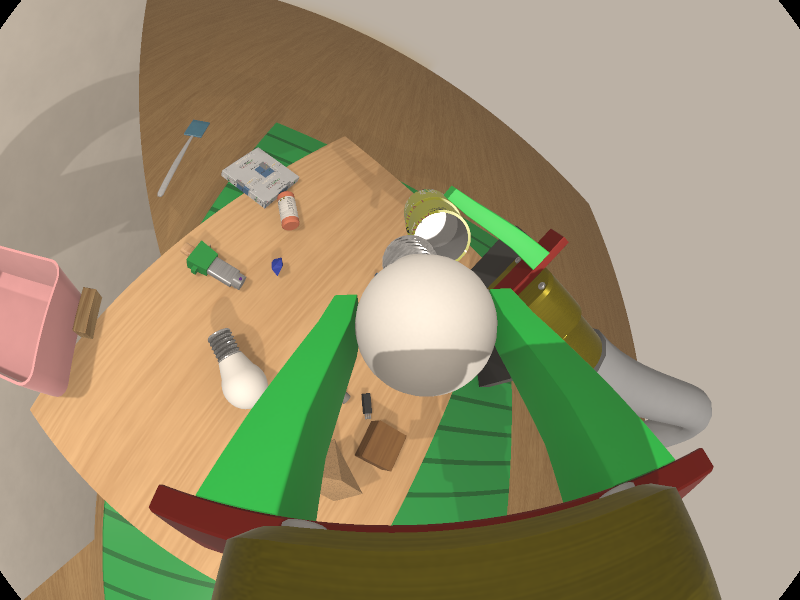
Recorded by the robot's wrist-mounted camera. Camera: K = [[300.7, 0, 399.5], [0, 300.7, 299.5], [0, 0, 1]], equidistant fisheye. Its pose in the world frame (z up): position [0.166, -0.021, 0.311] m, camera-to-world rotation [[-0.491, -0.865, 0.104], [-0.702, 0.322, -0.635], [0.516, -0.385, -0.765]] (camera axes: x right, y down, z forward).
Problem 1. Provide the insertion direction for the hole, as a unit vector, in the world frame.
[0.53, -0.70, -0.49]
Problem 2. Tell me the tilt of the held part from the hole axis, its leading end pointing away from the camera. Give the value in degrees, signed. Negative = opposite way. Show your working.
If it were straight, the held part would be seen about 22° from end-on
It's seen about 23° from end-on
Its rear end leans 23 - 22 = 1° away from the camera, so its leading end points towards the camera
So: -1
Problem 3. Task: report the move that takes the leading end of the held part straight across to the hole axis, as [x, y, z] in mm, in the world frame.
[-1.9, -11.1, 13.7]
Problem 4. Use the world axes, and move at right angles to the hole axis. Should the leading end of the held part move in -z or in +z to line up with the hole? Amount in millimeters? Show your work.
Move right ≈ 17.5 mm, along [-0.24, -0.68, 0.70]
Move away from the camera ≈ -2.9 mm, along [-0.82, -0.25, -0.52]
z: 17.5 × 0.7 + -2.9 × -0.52 = 13.8 mm
So: 13.8 mm +z
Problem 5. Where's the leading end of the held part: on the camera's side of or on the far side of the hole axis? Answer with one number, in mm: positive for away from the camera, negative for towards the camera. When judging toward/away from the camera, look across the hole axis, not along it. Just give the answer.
2.9
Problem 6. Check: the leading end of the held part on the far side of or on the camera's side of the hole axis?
far side
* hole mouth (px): [441, 239]
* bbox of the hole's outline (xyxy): [414, 212, 467, 264]
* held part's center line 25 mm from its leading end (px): [415, 283]
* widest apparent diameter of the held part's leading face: 50 px
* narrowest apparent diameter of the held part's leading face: 45 px
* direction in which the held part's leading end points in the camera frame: [-0.07, -0.50, 0.86]
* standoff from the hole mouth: 6.5 mm
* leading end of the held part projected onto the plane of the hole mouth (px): [408, 254]
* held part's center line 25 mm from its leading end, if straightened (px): [412, 282]
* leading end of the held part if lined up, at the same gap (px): [443, 243]
